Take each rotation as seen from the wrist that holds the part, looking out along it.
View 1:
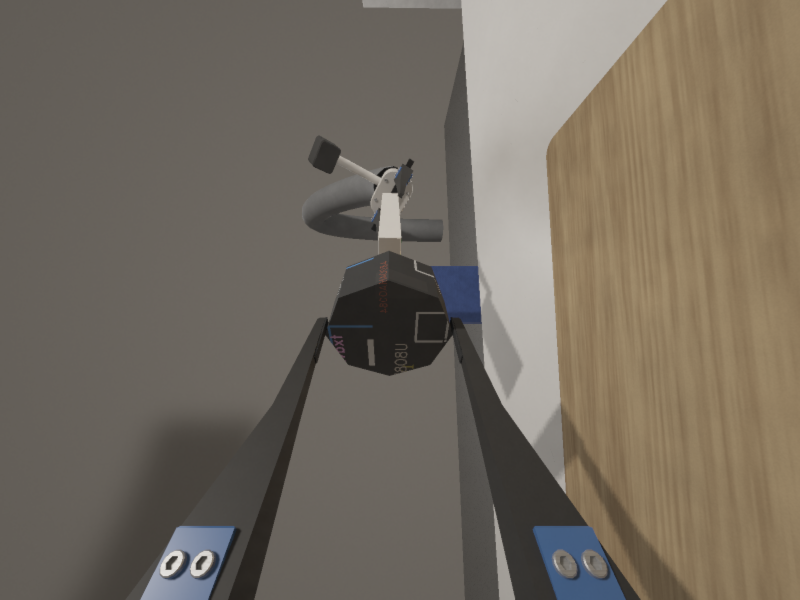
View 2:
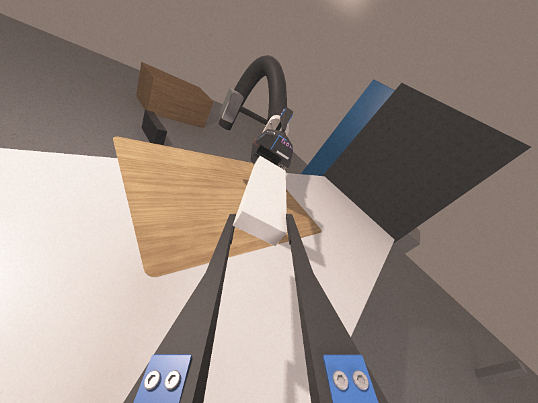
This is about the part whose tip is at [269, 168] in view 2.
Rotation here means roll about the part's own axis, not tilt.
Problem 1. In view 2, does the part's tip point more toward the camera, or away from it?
Away
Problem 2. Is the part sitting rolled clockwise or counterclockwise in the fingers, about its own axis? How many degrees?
Clockwise, 30°
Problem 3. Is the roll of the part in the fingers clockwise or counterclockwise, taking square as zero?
Clockwise
